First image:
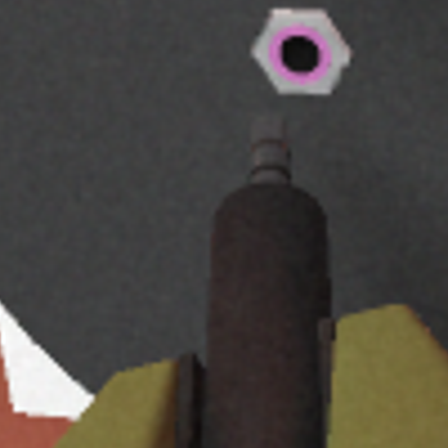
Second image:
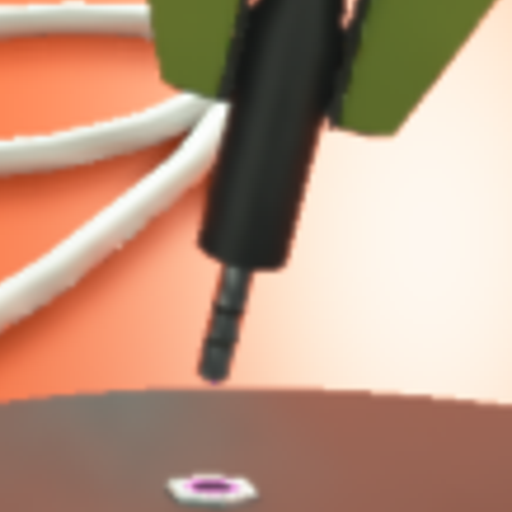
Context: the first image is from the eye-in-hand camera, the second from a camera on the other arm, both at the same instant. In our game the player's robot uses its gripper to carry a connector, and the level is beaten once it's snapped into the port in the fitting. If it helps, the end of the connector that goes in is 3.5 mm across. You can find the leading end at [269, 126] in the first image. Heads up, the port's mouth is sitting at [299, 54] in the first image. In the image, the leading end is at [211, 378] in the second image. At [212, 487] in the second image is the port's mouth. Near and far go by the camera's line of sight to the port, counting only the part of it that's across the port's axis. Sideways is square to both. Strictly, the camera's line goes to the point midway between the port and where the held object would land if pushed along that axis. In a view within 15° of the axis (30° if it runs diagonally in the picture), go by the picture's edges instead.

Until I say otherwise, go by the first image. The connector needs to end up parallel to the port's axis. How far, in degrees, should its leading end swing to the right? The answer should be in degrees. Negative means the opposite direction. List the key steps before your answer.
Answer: Leading end at [269, 126]
30 mm back along its center line: [269, 369]
If it were straight, that would be at [163, 311]
The difference has a component of 122.0 px to the right
At about 14.0 px/mm, that's 122.0 / 14.0 = 8.7 mm
Its tail end leans asin(8.7 / 30) = 17° that way, so its leading end points to the left
Answer: 17

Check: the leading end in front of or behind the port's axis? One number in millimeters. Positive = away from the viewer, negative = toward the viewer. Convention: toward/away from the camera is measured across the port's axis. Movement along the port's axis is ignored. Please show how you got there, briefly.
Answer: The first image: leading end at [269, 126], port at [299, 54]
The second image: leading end at [211, 378], port at [212, 487]
Let g be the gap along the axis, d the offset away from the first image's camera, and s the offset to the right in the first image
s ≈ 0.9 mm
In the first image it looks 6.8 mm out along the axis: 0.46 g + 0.89 d - 0.01 s = 6.8
In the second image it looks 10.9 mm out along the axis: 0.97 g - 0.18 d - 0.19 s = 10.9
Solving: g = 11.7 mm, d = 1.6 mm
Answer: 1.6
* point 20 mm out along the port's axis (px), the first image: [244, 149]
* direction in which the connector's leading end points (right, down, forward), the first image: [0.00, -0.59, 0.81]
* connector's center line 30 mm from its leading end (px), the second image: [279, 98]
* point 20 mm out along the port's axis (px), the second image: [220, 296]
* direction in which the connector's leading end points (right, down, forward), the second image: [-0.23, 0.89, 0.39]
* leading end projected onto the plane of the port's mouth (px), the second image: [206, 491]
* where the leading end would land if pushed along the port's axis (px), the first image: [300, 72]

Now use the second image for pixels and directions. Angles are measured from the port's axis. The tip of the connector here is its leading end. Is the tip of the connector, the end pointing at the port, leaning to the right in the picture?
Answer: No

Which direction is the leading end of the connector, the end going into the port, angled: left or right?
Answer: left
